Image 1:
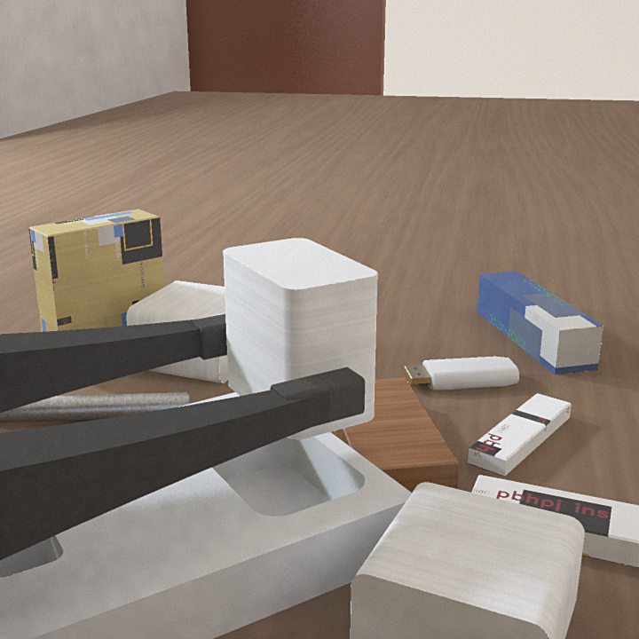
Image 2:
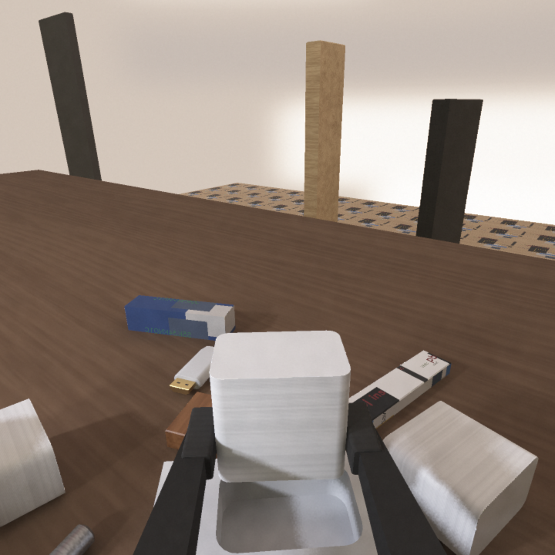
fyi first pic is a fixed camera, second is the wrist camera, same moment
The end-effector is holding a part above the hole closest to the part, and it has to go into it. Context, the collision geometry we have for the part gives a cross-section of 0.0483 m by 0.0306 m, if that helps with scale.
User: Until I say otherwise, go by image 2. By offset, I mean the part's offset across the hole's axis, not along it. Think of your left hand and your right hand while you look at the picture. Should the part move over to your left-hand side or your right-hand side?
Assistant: It should move over to the right-hand side.
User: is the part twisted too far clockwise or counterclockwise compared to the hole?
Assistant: clockwise
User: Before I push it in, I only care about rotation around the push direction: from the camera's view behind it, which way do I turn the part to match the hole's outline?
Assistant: Counterclockwise
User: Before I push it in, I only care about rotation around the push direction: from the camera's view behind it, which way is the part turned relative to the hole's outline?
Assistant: Clockwise
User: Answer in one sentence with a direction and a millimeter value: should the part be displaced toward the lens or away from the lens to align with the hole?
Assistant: It should be displaced 9.2 mm toward the lens.
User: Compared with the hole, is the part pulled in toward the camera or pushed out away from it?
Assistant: Pushed out
